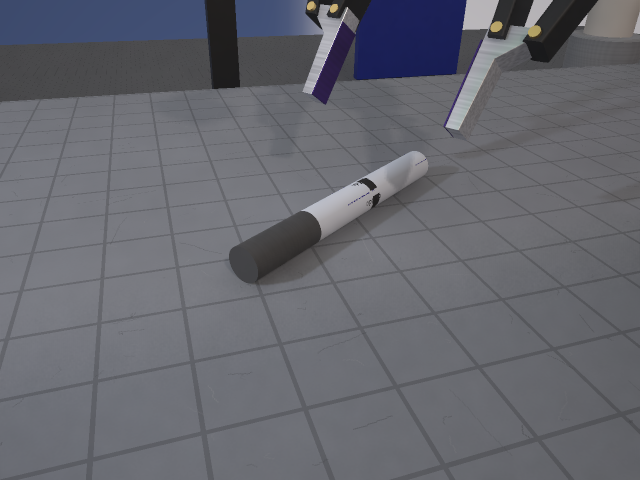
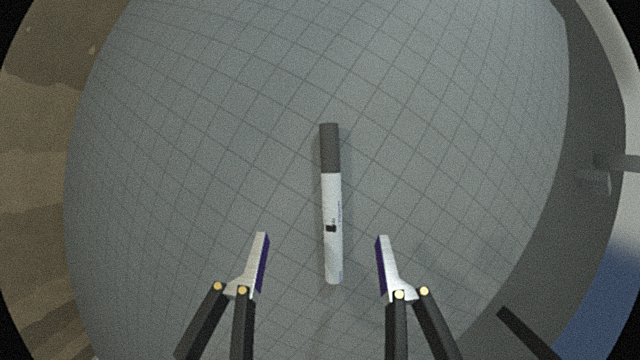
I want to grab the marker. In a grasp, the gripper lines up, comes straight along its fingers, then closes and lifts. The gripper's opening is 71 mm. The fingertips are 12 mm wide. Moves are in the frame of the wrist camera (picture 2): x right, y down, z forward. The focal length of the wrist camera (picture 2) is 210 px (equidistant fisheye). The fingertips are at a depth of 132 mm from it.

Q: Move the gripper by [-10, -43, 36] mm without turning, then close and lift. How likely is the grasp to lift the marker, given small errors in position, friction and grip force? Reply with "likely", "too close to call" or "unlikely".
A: too close to call

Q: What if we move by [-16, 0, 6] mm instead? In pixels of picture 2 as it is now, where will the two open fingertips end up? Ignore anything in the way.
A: [249, 234] and [351, 238]

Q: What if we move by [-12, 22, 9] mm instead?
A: [256, 262] and [354, 266]
